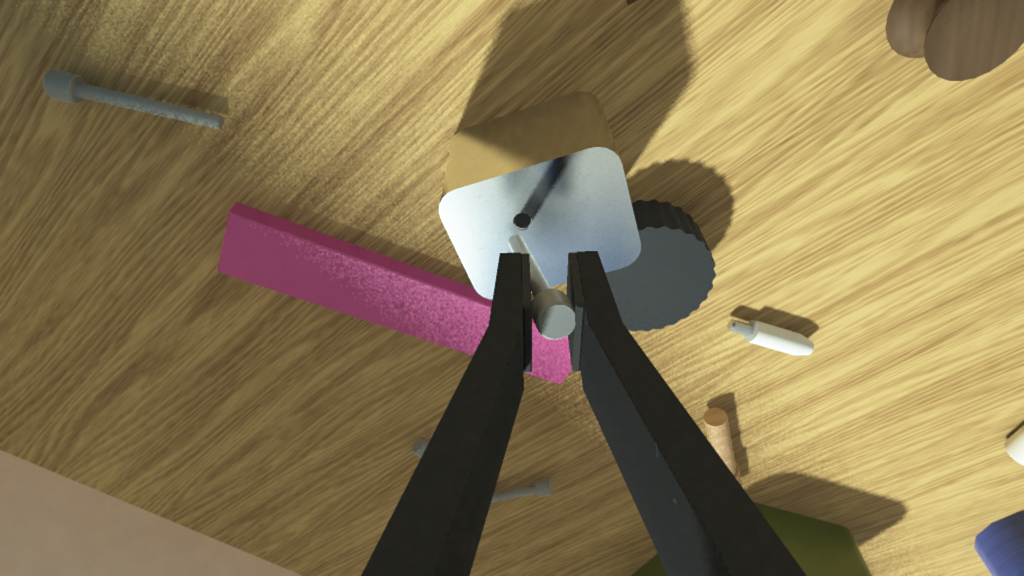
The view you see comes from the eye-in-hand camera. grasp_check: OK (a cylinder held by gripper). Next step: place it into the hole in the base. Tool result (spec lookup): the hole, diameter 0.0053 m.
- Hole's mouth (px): (522, 221)
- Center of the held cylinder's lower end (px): (515, 241)
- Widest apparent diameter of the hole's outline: 17 px
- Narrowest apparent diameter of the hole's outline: 15 px
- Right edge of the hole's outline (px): (531, 220)
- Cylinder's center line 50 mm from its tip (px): (554, 315)
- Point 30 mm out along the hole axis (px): (524, 280)
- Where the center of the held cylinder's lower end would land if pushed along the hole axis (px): (515, 234)
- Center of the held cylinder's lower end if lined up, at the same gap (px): (522, 227)

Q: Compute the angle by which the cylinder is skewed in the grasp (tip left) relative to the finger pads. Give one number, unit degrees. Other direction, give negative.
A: 9.8

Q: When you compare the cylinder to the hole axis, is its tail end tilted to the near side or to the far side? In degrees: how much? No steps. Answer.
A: Near side, 13.5 degrees

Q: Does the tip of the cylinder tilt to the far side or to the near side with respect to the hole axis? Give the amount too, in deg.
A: Far side, 13.5 degrees

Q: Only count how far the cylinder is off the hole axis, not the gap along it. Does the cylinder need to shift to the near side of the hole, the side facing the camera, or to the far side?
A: near

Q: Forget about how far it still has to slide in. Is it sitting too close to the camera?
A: No
